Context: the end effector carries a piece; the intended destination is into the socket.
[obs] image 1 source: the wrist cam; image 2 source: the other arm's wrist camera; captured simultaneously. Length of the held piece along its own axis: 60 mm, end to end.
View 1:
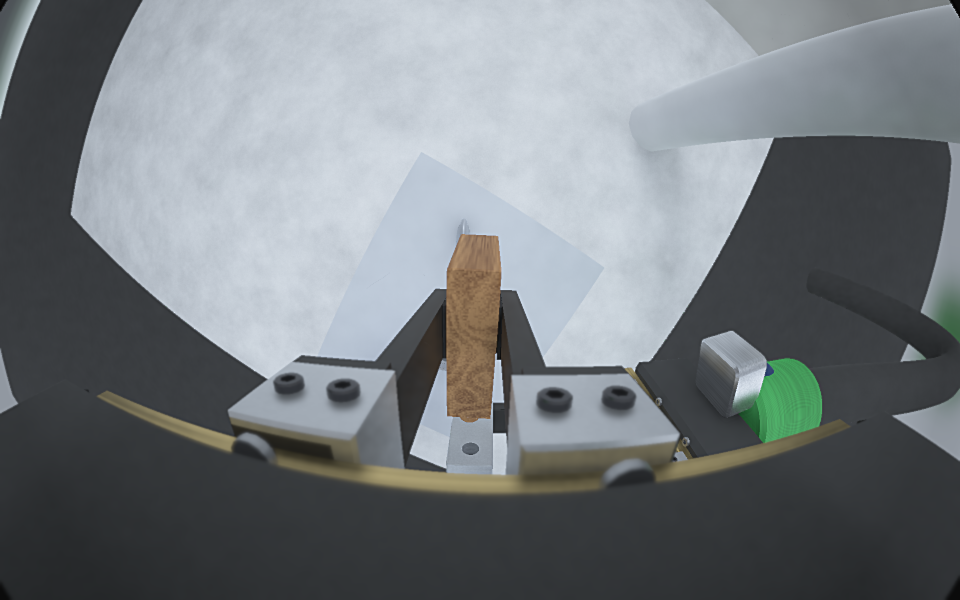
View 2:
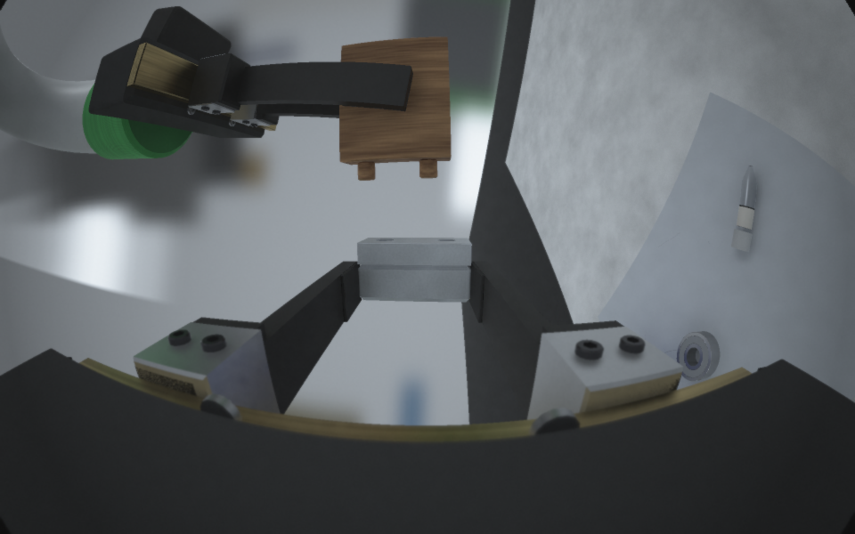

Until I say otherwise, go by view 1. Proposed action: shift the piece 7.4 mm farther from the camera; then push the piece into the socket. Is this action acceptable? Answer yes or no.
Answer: Yes. It's already straight, so go ahead.

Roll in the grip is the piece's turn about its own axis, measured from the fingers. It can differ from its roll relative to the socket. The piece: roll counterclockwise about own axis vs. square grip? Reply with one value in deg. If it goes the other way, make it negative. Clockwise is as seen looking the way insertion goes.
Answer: 0
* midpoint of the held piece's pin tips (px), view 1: [471, 395]
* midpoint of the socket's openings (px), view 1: [471, 428]
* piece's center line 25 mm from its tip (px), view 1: [473, 342]
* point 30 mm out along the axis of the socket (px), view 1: [471, 376]
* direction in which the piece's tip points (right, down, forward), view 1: [-0.04, 0.92, 0.38]
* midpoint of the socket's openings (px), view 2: [415, 240]
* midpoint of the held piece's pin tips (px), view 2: [397, 178]
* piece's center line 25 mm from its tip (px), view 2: [396, 119]
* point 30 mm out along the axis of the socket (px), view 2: [415, 167]
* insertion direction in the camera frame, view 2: [0.00, 0.98, 0.19]
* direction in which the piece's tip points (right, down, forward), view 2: [0.02, 0.97, 0.23]
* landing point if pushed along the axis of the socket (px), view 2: [397, 240]
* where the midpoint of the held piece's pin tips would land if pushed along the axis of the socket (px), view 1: [471, 439]
